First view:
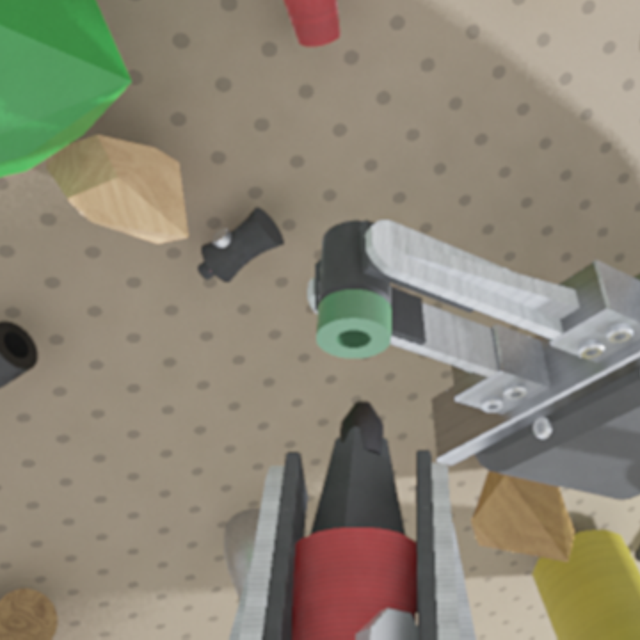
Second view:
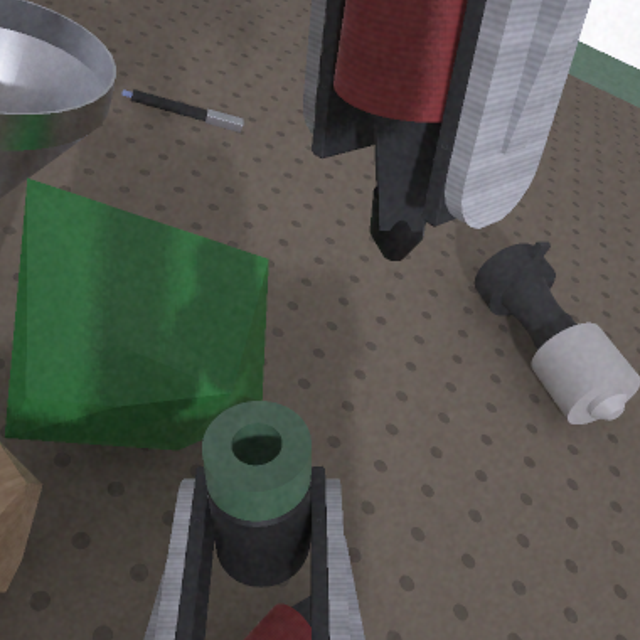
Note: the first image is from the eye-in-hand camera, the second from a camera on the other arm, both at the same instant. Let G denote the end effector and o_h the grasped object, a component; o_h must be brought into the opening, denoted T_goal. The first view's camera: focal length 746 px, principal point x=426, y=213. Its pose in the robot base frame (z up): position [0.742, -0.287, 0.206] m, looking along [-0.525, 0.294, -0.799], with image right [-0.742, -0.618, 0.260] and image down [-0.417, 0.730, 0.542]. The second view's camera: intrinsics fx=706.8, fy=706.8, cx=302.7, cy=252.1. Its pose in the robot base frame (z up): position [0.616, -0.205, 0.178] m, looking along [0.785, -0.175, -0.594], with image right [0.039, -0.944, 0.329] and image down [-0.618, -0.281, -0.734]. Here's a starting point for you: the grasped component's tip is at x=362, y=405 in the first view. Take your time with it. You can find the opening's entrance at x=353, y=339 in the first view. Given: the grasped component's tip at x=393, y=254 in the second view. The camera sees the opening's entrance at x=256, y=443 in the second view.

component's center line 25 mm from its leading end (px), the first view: x=355, y=591

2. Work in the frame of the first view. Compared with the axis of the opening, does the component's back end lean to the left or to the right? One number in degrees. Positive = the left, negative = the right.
1
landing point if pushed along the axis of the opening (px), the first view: x=364, y=278

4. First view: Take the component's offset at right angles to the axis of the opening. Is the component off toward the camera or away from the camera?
toward the camera

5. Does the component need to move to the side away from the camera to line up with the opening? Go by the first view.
Yes
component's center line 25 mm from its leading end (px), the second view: x=420, y=42

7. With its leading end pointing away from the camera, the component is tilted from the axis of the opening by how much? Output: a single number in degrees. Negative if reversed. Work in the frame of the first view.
3

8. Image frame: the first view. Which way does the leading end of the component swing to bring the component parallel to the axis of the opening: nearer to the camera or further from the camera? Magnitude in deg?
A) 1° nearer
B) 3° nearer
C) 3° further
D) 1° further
B
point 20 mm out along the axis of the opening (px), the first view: x=351, y=443
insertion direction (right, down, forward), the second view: [0.00, 0.79, 0.62]
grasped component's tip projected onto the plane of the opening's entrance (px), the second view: x=380, y=385

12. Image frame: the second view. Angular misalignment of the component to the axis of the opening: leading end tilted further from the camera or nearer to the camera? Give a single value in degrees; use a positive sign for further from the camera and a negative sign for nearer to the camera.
-2

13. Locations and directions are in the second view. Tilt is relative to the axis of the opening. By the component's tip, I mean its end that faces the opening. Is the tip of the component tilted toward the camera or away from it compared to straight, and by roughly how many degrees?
Toward the camera, 2°
